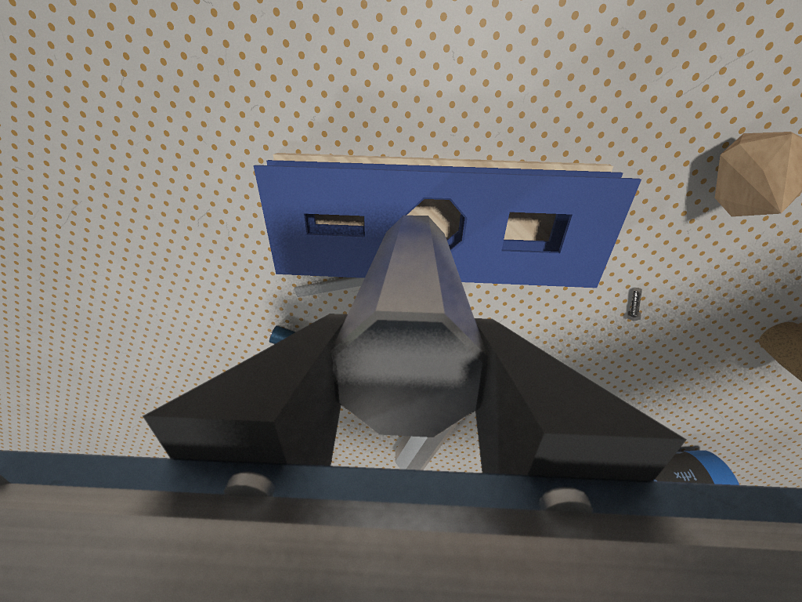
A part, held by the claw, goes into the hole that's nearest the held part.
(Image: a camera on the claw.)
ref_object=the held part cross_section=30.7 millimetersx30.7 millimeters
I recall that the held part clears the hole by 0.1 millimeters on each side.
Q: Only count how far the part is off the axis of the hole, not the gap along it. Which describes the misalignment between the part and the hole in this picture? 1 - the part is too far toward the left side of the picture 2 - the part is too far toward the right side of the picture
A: 1
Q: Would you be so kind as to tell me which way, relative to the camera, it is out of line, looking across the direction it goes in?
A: Away from the camera
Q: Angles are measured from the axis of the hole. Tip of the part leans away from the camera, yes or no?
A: Yes
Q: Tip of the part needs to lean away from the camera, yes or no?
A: No
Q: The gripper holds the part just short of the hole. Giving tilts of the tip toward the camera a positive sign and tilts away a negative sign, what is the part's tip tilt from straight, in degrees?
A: -8°
